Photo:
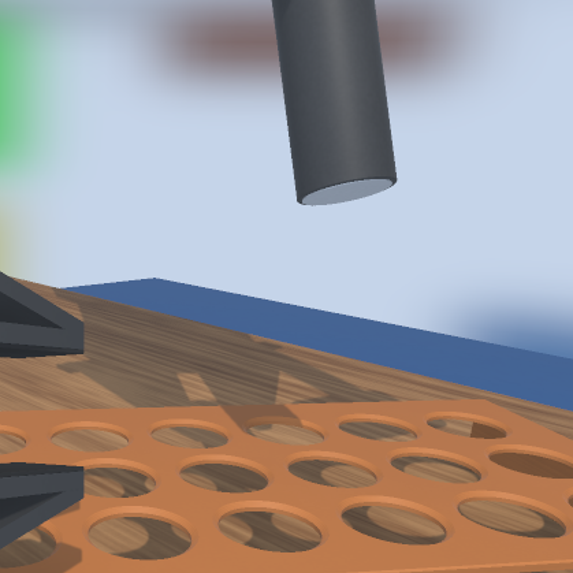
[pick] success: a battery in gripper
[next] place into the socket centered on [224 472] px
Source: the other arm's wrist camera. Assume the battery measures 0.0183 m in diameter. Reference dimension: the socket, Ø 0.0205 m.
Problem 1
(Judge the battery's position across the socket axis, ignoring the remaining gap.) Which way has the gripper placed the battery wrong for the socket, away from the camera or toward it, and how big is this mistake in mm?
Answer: Toward the camera, 8.5 mm.
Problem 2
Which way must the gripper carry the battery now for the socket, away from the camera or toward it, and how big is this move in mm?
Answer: Away from the camera, 8.5 mm.
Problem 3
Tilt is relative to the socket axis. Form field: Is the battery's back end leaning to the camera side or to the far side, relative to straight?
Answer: The back end leans 15° to the far side.
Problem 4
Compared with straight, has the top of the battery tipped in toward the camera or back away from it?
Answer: It has tipped 15 degrees back away from the camera.
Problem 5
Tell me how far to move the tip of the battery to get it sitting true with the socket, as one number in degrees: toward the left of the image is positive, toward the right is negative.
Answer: 13°
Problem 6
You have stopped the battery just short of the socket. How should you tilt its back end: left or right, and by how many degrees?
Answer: Right, 13°
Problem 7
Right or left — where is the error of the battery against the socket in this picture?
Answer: Right
